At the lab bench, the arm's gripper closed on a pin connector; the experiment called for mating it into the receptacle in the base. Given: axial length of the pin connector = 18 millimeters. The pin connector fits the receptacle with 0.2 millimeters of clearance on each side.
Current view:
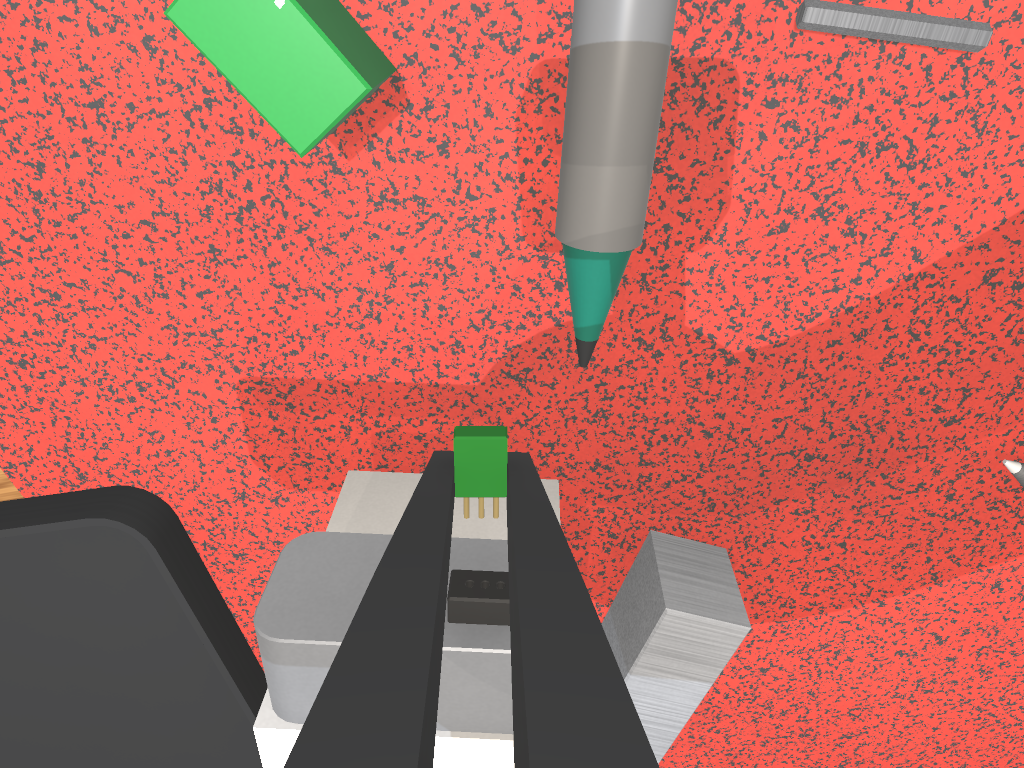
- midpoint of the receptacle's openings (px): [485, 584]
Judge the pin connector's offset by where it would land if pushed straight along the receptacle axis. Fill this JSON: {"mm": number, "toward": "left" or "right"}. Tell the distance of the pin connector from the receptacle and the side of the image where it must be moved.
{"mm": 0.8, "toward": "right"}
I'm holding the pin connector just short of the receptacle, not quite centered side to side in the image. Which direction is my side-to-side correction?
Rightward.
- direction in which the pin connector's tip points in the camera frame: [-0.02, 0.86, 0.51]
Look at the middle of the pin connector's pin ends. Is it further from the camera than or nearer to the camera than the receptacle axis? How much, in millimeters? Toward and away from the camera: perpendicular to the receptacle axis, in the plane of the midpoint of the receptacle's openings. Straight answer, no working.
10.8 mm further
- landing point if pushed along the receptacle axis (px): [481, 538]
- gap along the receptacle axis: 5.0 mm
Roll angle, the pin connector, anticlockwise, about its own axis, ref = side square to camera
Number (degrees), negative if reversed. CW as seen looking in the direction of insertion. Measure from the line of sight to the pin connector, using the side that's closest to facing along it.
-1
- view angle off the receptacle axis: 44°
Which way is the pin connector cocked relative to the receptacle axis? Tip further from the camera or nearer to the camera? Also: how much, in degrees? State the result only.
0°
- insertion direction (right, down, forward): [-0.03, 0.86, 0.51]
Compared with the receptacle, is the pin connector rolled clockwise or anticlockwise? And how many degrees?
3° anticlockwise
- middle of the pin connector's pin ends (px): [481, 516]
